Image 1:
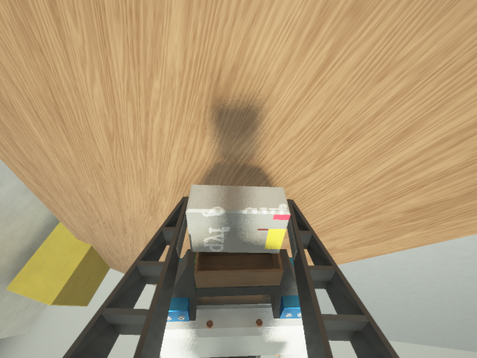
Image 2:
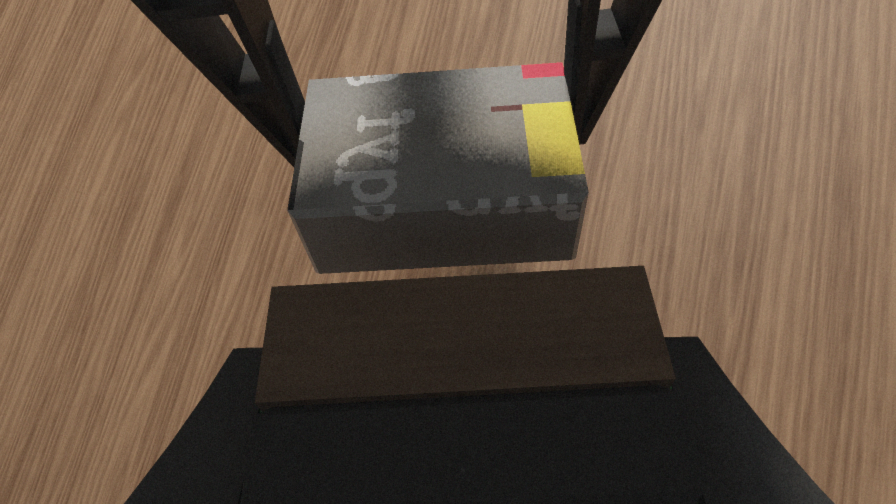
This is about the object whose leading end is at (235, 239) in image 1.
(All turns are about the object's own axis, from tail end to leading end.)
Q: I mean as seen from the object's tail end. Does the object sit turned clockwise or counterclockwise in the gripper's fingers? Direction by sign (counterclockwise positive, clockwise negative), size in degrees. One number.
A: 2
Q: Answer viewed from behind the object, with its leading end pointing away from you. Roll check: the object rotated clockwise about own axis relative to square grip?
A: No
